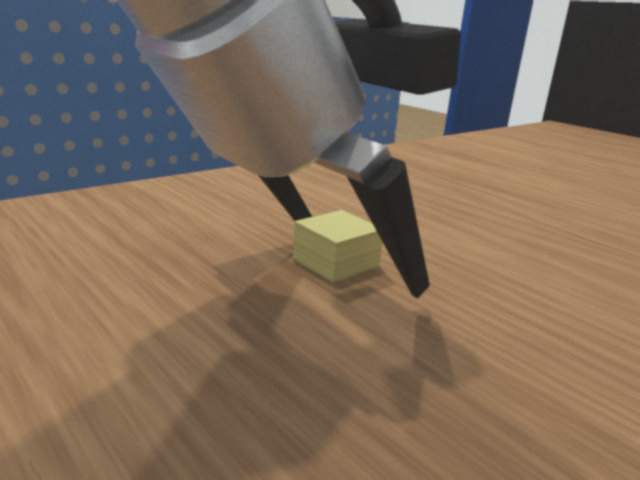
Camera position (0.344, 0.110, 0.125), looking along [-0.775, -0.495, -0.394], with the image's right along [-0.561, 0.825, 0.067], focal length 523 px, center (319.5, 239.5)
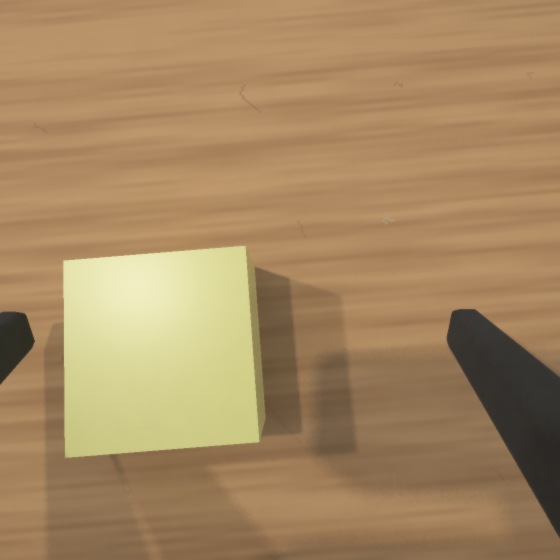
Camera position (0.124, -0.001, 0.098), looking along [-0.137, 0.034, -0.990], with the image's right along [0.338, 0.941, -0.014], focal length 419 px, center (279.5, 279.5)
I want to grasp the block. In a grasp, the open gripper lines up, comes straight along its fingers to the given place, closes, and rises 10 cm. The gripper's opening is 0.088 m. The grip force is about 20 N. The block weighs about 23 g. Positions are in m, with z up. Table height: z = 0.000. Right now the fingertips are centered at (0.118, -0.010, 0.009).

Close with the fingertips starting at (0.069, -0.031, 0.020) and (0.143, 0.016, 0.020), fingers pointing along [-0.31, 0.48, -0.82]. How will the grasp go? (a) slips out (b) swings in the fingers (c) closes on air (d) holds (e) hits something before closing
a
